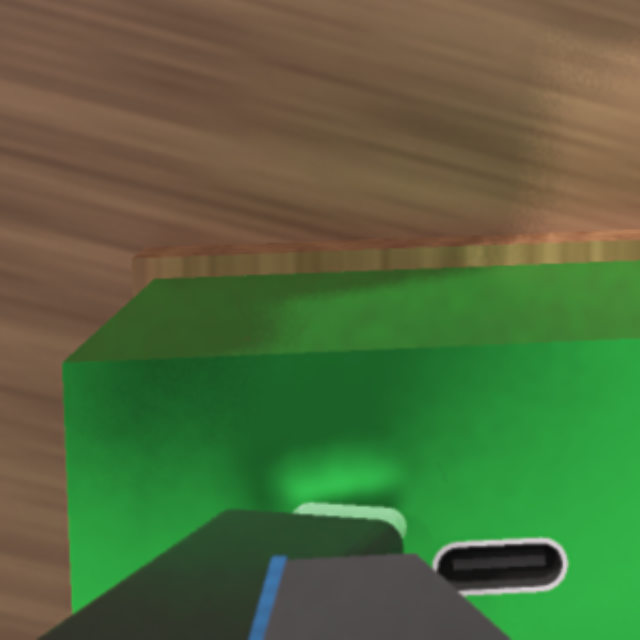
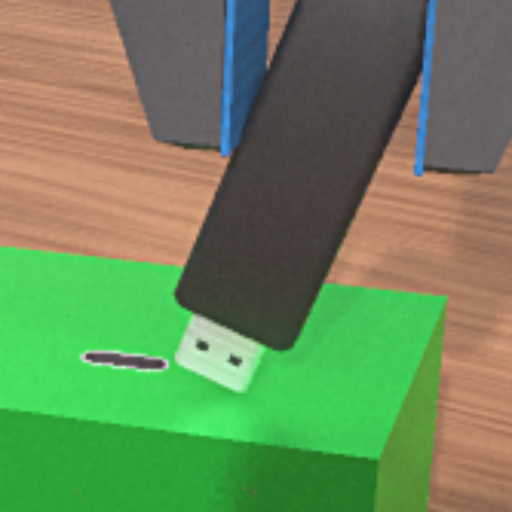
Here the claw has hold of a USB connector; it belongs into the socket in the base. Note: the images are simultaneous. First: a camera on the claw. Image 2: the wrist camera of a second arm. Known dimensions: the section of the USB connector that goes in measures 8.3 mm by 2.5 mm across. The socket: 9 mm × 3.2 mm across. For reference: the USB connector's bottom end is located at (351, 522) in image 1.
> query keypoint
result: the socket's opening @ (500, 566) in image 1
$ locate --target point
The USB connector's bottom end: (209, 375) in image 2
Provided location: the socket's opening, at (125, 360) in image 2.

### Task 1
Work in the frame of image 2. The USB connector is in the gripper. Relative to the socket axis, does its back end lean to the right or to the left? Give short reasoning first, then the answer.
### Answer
Tip at (209, 375)
30 mm back along its center line: (322, 120)
If it were straight, that would be at (221, 93)
The difference has a component of 100.6 px to the right
At about 10.38 px/mm, that's 100.6 / 10.38 = 9.7 mm
Its back end leans asin(9.7 / 30) = 19° that way, so its tip points to the left
Answer: right
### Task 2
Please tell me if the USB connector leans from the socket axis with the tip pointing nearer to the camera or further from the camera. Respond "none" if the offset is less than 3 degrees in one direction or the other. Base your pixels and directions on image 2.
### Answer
further
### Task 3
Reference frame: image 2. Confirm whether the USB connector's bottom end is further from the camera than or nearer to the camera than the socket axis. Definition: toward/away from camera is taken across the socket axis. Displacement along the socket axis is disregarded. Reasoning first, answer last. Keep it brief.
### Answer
Image 2: tip at (209, 375), socket at (125, 360)
Image 1: tip at (351, 522), socket at (500, 566)
Let g be the gap along the axis, d the offset away from image 2's camera, and s the offset to the right in image 2
s ≈ 9.0 mm
In image 2 it looks -1.3 mm out along the axis: 0.92 g + 0.39 d - 0.01 s = -1.3
In image 1 it looks -4.6 mm out along the axis: 0.36 g + 0.93 d + 0.11 s = -4.6
Solving: g = 1.5 mm, d = -6.6 mm
Answer: nearer
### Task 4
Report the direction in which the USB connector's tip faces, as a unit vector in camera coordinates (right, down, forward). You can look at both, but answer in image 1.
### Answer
[0.27, -0.04, 0.96]
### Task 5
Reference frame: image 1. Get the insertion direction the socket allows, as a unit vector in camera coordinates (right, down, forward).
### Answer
[-0.07, -0.04, 1.00]
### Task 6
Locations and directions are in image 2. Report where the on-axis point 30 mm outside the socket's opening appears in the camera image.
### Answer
(131, 87)
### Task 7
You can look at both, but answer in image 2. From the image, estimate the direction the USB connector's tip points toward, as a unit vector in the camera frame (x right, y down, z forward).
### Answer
[-0.32, 0.80, 0.51]
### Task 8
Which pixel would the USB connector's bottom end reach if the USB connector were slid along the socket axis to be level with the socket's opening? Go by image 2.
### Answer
(209, 388)
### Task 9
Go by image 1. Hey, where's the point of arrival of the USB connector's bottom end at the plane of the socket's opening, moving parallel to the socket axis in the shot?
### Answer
(352, 514)
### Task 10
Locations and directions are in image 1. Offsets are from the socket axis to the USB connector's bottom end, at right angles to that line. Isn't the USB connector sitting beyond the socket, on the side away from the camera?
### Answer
No
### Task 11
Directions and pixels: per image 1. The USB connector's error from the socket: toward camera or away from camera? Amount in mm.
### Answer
Toward camera, 4.2 mm.
